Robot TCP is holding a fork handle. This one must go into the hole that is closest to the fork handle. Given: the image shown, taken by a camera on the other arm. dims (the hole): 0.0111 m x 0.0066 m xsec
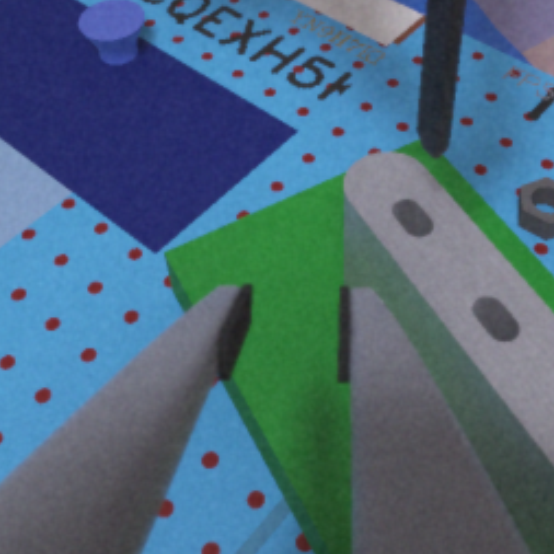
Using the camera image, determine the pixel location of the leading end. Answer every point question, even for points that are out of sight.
(431, 150)

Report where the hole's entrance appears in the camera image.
(412, 217)

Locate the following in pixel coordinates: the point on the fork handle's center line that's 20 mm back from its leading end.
(438, 77)

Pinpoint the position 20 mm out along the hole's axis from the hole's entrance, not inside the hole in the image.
(417, 155)

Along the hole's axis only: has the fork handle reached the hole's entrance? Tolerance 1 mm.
No

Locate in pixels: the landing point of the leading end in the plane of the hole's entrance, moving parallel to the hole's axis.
(425, 212)

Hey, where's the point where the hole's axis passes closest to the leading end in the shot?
(417, 155)

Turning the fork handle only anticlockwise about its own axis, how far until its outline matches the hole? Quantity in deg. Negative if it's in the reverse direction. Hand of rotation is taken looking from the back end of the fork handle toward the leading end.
-1.4

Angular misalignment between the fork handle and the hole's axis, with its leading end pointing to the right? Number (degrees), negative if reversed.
0.0
